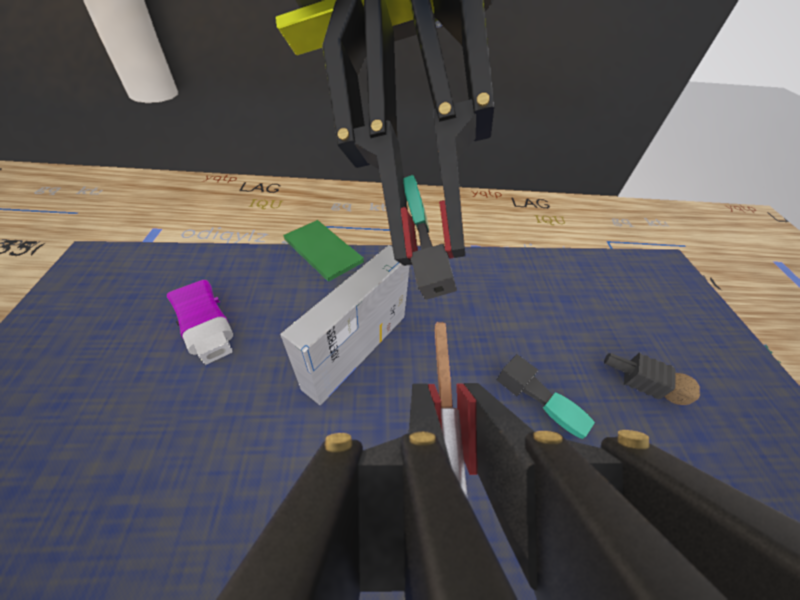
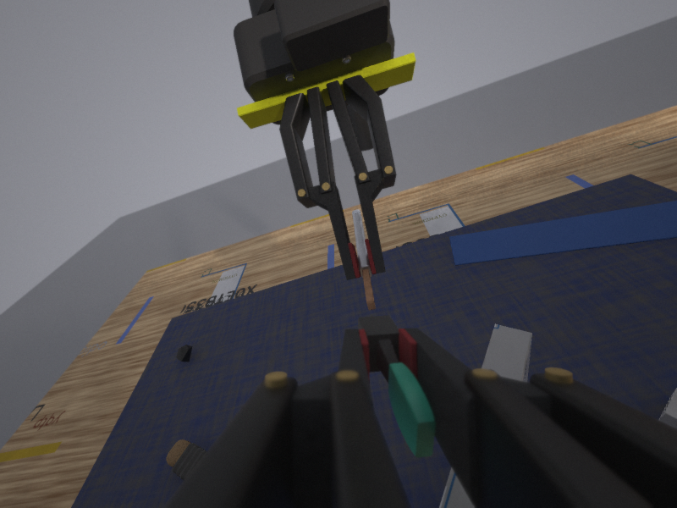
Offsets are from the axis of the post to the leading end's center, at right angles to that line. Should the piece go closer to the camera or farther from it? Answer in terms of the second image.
Closer

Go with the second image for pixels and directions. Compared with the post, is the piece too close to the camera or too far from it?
Too far

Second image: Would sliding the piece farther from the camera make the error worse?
Yes

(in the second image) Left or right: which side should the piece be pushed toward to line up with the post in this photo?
right

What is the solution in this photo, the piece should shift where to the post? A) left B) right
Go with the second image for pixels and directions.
B

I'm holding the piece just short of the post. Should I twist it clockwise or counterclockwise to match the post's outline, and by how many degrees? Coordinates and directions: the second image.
Counterclockwise, 15 degrees.

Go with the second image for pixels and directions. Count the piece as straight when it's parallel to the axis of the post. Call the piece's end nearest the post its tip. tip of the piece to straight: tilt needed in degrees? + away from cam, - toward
-12°

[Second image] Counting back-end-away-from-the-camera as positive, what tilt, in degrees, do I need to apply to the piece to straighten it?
12 degrees

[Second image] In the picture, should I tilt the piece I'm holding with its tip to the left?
No

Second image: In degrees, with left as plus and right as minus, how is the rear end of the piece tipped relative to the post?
-10°
